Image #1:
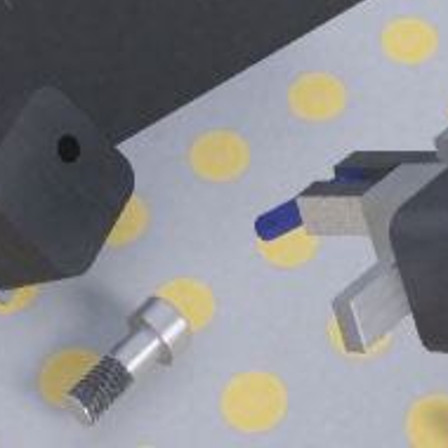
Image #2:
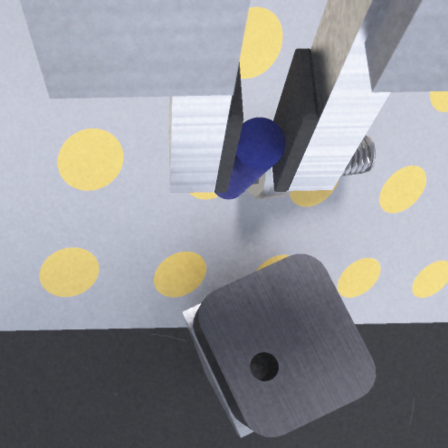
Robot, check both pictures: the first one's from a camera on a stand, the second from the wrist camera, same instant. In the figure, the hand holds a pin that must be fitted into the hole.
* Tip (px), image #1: (265, 227)
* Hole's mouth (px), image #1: (68, 149)
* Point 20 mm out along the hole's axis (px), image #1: (120, 135)
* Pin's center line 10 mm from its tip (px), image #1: (290, 215)
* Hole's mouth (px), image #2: (264, 366)
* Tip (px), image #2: (228, 181)
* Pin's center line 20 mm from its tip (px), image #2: (243, 163)
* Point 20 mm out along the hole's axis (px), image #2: (280, 366)
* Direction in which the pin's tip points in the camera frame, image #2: [0.01, -0.01, 1.00]
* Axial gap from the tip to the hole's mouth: 0.041 m
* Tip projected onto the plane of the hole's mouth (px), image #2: (210, 232)
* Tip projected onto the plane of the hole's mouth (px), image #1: (155, 250)

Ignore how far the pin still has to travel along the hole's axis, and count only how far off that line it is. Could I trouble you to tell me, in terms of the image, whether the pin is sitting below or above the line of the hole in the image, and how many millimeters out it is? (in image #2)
Above, 33 mm

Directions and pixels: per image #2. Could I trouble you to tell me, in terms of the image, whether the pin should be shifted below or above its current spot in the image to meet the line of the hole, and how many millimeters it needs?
Below, 33 mm

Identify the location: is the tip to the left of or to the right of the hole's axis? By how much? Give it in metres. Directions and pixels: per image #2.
0.012 m left

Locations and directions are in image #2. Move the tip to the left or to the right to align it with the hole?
Right

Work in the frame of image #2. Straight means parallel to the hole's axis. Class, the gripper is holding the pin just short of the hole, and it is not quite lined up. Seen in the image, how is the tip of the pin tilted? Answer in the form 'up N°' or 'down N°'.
up 10°

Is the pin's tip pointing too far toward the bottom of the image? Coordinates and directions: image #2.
No

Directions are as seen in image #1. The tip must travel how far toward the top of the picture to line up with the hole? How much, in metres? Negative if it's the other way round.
0.028

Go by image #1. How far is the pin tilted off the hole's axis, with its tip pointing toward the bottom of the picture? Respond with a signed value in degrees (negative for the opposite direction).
10

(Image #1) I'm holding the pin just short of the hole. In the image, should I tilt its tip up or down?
Up

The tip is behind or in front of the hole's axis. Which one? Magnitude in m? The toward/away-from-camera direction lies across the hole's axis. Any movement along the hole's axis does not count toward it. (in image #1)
0.021 m behind

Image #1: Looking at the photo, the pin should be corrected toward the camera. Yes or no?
Yes
